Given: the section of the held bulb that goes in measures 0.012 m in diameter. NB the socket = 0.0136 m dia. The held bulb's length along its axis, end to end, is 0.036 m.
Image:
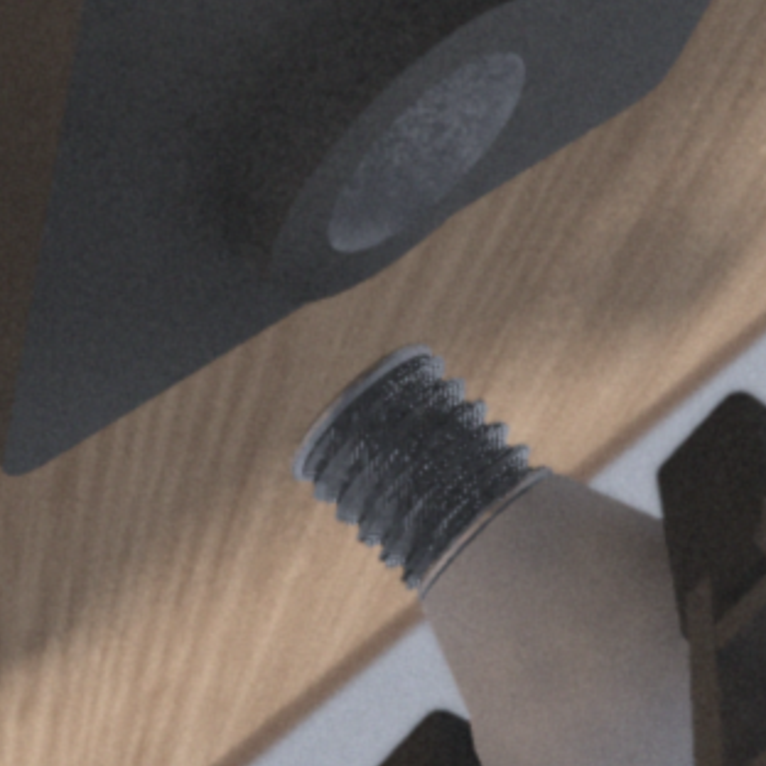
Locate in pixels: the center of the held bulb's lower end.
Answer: (357, 406)

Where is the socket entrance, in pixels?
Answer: (428, 154)

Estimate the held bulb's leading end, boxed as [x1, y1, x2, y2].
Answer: [287, 339, 425, 471]

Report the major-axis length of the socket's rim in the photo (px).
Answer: 265 px

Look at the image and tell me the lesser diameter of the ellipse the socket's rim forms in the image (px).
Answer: 87 px

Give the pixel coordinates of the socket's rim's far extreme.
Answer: (450, 189)

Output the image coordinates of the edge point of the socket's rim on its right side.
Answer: (523, 63)

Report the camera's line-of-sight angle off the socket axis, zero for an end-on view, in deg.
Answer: 72°

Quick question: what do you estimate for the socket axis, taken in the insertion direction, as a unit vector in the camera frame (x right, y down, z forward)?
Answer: [-0.70, -0.71, 0.05]

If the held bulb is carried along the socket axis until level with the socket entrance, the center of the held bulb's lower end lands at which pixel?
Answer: (339, 387)

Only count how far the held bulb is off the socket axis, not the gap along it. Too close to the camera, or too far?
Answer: Too far.

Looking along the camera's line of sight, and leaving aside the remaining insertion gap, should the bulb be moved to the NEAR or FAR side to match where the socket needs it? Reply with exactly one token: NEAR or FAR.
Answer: NEAR

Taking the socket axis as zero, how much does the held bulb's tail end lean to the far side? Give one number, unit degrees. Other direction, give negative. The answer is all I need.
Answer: 0
